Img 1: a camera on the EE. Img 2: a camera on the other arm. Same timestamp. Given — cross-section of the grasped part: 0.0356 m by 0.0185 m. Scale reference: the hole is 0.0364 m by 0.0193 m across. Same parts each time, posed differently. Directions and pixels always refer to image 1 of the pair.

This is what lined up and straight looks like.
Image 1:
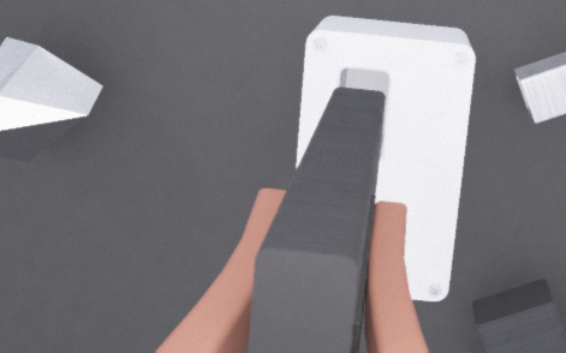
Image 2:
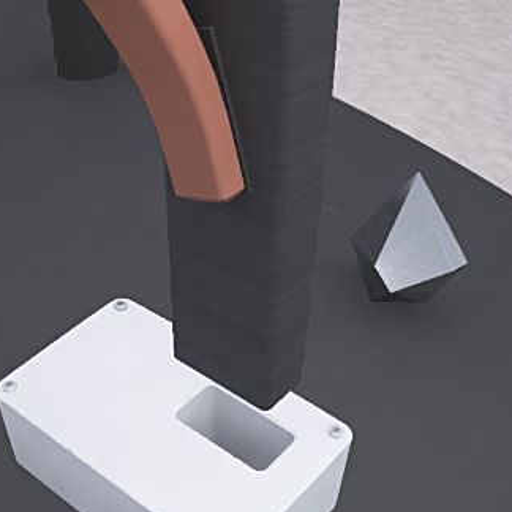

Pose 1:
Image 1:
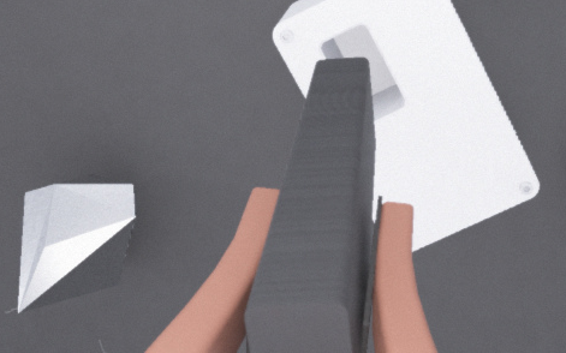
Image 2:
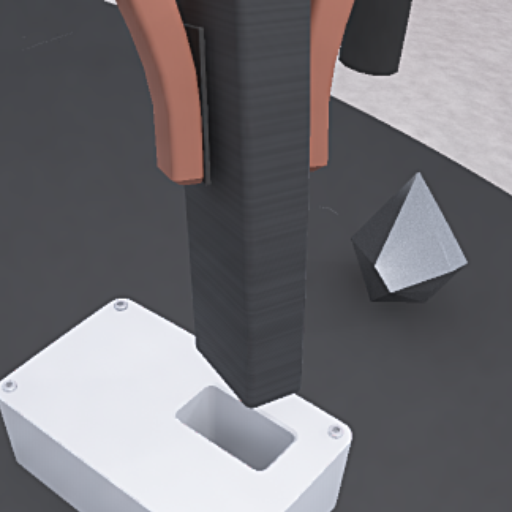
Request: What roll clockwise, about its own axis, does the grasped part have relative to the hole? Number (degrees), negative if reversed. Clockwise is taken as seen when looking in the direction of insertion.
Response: 23
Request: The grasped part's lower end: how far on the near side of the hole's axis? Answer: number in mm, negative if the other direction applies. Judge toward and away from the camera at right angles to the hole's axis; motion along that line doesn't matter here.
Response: -4.7
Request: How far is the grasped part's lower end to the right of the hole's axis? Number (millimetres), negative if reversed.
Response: -4.5
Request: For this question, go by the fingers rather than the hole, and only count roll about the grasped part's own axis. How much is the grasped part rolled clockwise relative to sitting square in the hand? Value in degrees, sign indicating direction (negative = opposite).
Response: -9
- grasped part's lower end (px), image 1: [346, 105]
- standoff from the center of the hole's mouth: 20.2 mm
